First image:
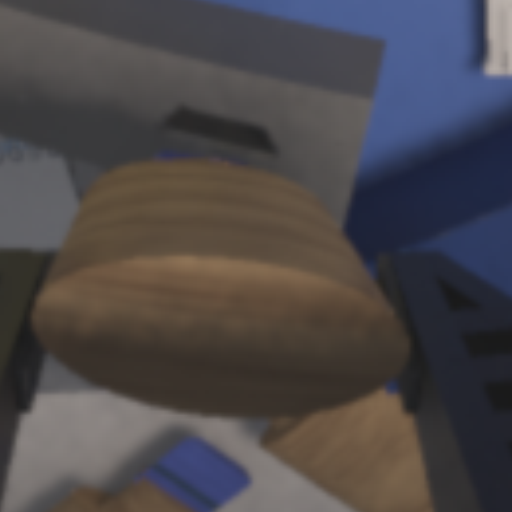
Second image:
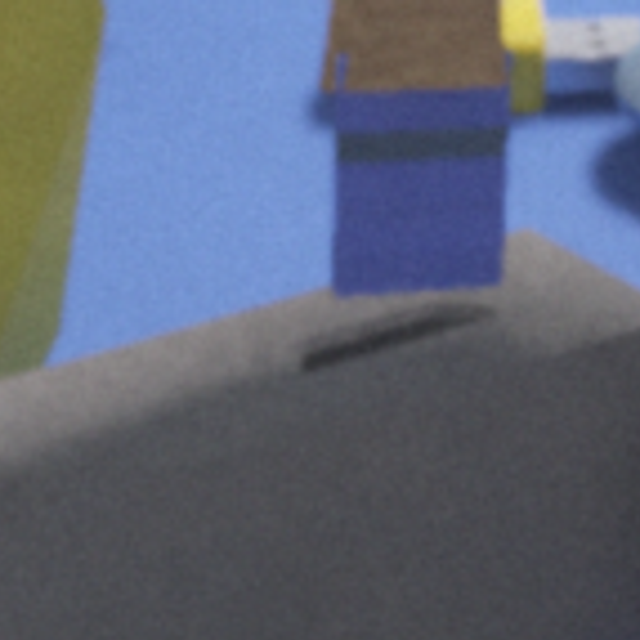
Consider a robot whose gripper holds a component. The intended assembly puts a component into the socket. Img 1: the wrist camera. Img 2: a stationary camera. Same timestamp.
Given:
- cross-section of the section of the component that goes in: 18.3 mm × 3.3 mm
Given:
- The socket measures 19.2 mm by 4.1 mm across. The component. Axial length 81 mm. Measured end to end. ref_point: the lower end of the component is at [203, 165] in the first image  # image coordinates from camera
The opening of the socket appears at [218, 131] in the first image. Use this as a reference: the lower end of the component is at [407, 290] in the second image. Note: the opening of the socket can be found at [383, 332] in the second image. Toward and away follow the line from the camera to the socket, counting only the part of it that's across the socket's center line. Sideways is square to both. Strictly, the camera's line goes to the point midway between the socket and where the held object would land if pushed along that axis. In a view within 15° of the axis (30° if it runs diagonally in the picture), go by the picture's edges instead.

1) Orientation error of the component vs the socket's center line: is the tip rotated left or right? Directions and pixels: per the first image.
left

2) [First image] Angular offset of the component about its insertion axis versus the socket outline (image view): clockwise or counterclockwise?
counterclockwise

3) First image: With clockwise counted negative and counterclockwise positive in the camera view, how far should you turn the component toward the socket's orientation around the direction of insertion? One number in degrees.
-4°

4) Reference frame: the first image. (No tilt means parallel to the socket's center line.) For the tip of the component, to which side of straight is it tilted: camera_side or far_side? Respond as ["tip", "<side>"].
["tip", "far_side"]

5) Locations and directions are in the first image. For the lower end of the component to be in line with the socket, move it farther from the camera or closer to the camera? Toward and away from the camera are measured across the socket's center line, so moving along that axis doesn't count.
closer

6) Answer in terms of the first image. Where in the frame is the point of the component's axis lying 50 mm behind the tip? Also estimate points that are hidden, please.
[211, 246]

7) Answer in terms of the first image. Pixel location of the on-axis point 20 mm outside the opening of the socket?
[188, 177]

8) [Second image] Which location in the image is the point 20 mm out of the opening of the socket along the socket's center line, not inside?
[383, 111]

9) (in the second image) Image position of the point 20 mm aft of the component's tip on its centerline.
[414, 47]

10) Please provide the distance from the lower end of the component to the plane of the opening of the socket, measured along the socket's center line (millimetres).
5.5 mm

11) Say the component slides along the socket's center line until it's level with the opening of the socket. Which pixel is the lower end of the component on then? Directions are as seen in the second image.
[407, 350]

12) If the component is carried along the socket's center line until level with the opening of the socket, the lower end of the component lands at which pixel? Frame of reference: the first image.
[210, 153]

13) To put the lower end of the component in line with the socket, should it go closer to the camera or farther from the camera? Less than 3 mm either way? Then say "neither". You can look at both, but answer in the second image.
farther

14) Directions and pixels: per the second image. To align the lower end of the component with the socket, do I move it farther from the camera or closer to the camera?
farther

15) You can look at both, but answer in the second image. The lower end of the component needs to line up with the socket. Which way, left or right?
left

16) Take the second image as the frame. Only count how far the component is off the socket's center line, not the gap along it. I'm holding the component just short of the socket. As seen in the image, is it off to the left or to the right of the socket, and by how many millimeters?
To the right, 2.0 mm
